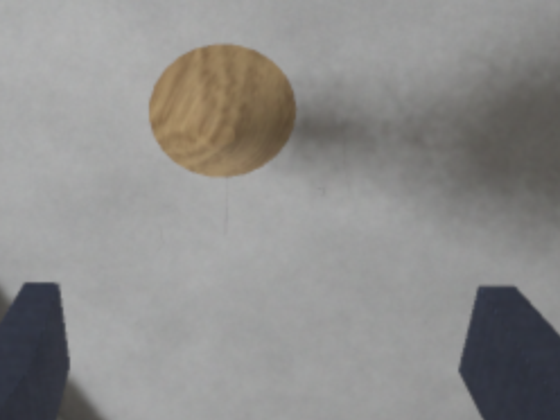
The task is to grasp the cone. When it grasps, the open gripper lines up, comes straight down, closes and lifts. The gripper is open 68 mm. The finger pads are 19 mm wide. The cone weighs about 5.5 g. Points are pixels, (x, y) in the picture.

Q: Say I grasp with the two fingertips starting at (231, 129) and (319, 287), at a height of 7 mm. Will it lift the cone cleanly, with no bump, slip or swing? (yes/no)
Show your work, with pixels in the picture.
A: Way in: a finger hits the cone at (220, 124).
Answer: no
